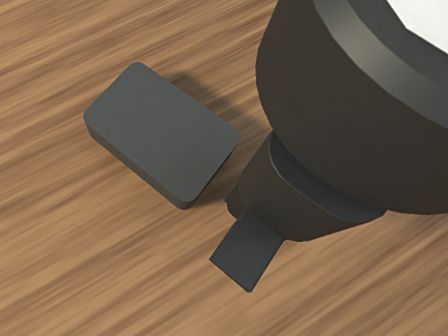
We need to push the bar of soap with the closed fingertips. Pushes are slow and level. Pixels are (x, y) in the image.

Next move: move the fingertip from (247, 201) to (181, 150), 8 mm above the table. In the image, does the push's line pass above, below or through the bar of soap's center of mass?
Through it

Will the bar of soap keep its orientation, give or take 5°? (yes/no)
yes
